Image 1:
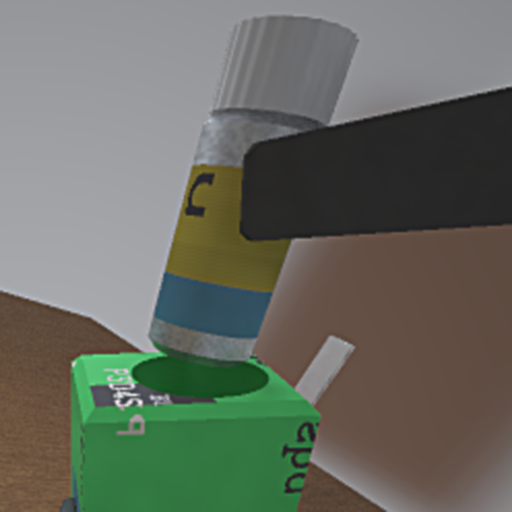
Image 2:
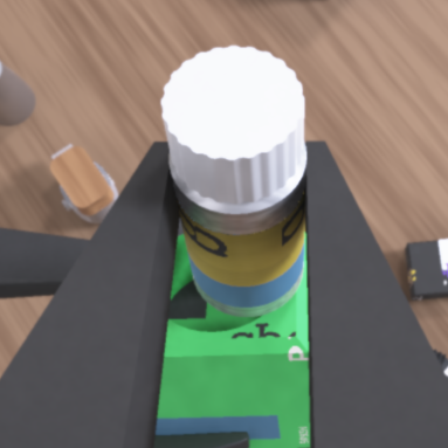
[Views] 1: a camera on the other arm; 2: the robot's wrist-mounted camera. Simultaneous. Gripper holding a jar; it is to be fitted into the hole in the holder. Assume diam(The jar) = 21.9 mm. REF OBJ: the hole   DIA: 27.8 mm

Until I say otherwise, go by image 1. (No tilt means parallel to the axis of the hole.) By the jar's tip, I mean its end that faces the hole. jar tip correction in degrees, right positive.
10

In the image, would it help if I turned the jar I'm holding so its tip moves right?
Yes

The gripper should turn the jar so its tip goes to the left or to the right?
So the tip goes to the right.

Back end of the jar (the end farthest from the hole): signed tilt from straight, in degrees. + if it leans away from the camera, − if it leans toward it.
6°

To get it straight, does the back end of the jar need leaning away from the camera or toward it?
Toward the camera

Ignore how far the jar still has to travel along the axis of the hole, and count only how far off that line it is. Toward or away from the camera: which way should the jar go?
Toward the camera

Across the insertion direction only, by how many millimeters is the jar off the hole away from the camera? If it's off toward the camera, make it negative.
+6 mm

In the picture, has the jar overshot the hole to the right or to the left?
It has overshot to the left.
